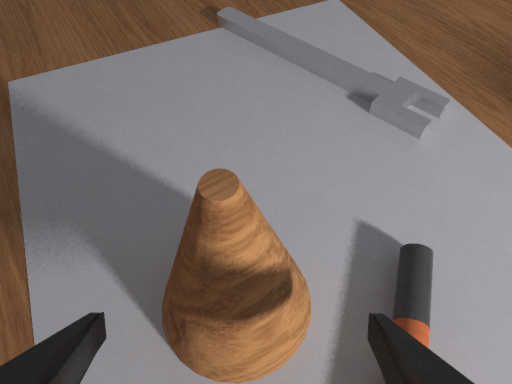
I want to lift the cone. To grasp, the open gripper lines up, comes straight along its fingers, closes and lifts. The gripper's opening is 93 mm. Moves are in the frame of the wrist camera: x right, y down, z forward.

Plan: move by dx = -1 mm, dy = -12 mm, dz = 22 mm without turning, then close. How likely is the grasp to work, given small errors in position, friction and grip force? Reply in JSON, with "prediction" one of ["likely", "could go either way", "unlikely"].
{"prediction": "could go either way"}
